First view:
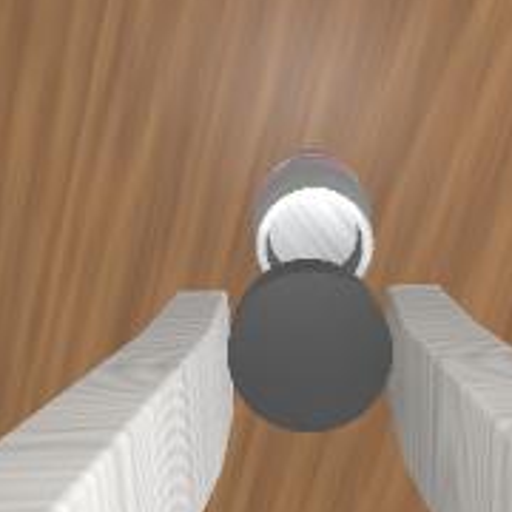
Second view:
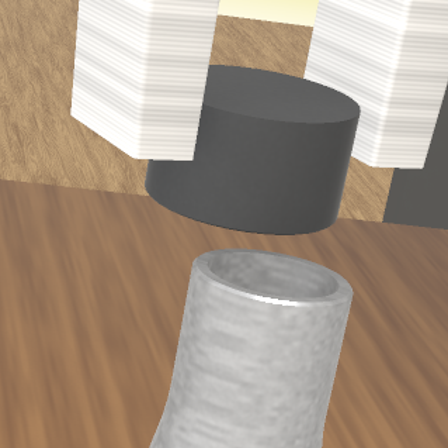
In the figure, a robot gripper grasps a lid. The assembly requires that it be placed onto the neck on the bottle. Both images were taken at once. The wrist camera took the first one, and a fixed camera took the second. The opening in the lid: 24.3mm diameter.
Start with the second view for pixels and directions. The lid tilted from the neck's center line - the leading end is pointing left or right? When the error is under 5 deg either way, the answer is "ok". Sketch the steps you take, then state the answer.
Leading end at (240, 200)
10 mm back along its center line: (253, 133)
If it were straight, that would be at (253, 133)
The difference has a component of 0.2 px right
At about 7.07 px/mm, that's 0.2 / 7.07 = 0.0 mm
Its tail end leans asin(0.0 / 10) = 0° that way
=> ok
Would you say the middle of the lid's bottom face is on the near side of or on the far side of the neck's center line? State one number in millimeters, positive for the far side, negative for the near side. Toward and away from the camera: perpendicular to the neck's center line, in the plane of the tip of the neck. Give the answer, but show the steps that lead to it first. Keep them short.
Leading end at (240, 200), neck at (273, 274)
Gap along the axis ≈ 5.6 mm
Pushed straight on, it lands at (233, 238)
Its miss has a component of 28.5 px to the far side
Scale that way ≈ 2.03 px/mm
Offset = 28.5 / 2.03 = 14.0 mm
=> 14.0
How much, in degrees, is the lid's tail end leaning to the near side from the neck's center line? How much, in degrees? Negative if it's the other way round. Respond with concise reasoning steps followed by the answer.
If it were straight, the lid would be seen about 75° from end-on
It's seen about 73° from end-on
Its tail end leans 75 - 73 = 2° to the near side, so its leading end points to the far side
=> 2
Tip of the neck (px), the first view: (314, 246)
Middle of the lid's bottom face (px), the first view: (308, 333)
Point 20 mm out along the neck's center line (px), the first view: (316, 266)
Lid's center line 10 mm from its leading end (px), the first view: (309, 345)
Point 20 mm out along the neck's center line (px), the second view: (301, 132)
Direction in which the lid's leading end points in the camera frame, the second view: [-0.13, 0.89, 0.44]
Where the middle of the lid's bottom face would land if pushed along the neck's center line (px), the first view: (307, 325)
